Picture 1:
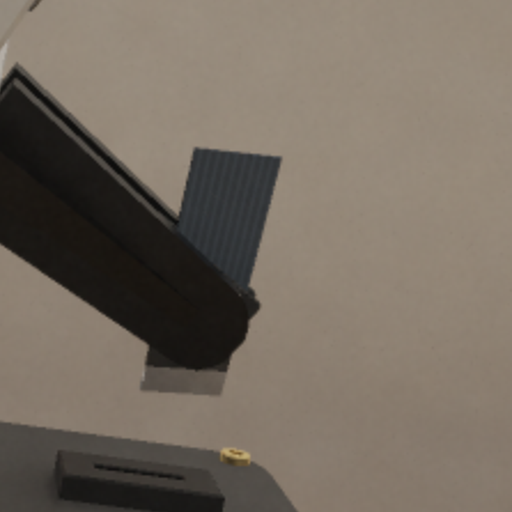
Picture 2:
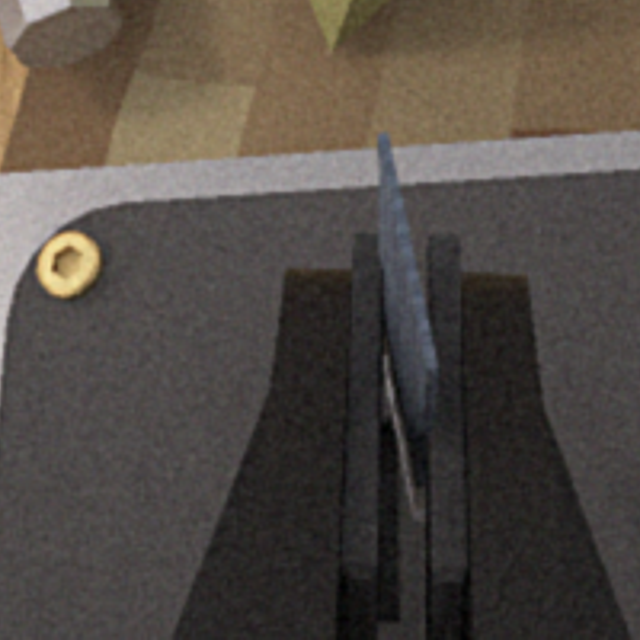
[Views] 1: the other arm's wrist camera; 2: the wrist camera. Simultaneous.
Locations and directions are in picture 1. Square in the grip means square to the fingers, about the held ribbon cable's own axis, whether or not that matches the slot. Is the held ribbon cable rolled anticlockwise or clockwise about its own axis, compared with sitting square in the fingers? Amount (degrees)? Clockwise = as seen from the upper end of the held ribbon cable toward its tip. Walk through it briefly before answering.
Across its tip, its midline runs from (139, 389) to (219, 394)
Square in the fingers, that would run from (138, 385) to (222, 398)
So it's rolled about 12° anticlockwise
=> 12° anticlockwise

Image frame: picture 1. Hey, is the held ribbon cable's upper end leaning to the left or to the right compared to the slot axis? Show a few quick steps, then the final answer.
Tip at (180, 392)
30 mm back along its center line: (227, 196)
If it were straight, that would be at (219, 190)
The difference has a component of 8.6 px to the right
At about 7.21 px/mm, that's 8.6 / 7.21 = 1.2 mm
Its upper end leans asin(1.2 / 30) = 2° that way, so its tip points to the left
=> right

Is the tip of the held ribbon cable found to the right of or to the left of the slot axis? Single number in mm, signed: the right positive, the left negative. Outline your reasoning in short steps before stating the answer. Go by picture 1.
Tip at (180, 392), slot at (139, 471)
Gap along the axis ≈ 14.3 mm
Pushed straight in, it lands at (162, 482)
Its miss has a component of 24.9 px to the right
Scale that way ≈ 6.54 px/mm
Offset = 24.9 / 6.54 = 3.8 mm
=> 3.8

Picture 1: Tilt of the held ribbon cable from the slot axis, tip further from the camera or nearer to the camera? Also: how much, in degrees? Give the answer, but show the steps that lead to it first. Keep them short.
If it were straight, the held ribbon cable would be seen about 77° from end-on
It's seen about 68° from end-on
Its upper end leans 77 - 68 = 9° nearer to the camera, so its tip points further from the camera
=> 9° further

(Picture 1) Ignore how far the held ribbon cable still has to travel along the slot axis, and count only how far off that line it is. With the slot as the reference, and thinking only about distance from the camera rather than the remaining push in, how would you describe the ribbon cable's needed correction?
Further from the camera

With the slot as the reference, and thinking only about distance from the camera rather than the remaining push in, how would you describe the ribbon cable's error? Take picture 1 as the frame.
Closer to the camera than the target

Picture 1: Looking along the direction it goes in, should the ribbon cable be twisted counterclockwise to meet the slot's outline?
No.
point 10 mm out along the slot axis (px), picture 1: (150, 410)
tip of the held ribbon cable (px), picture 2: (401, 423)
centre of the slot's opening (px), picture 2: (382, 517)
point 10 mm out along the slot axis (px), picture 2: (358, 488)
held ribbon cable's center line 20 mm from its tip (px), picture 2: (404, 338)
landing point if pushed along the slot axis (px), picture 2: (433, 470)

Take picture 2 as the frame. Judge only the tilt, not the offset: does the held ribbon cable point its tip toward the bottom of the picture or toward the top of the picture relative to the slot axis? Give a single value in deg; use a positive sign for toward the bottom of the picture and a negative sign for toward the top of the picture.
0

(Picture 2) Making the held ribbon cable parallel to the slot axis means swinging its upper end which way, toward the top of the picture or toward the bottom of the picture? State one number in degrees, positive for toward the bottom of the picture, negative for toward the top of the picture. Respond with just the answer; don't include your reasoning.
0
